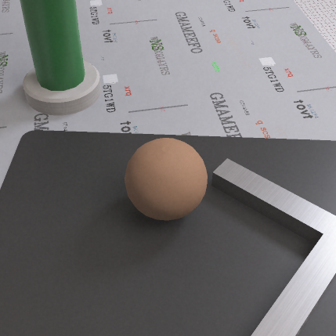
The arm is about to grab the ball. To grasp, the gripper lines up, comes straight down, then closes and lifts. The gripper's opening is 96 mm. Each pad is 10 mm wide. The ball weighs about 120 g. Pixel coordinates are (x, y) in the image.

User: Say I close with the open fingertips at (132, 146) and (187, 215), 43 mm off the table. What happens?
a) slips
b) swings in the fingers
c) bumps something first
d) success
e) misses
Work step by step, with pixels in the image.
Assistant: Way in: clear.
The fingers overlap it by 30 mm from their tips.
Width at the pads: 70 mm
Once gripped, the pads press on it about 10° from head-on.
Weight: about 120 g
Center of mass: (166, 179), 9 mm horizontally from the middle of where it's gripped
The pads can hold that.
Answer: d
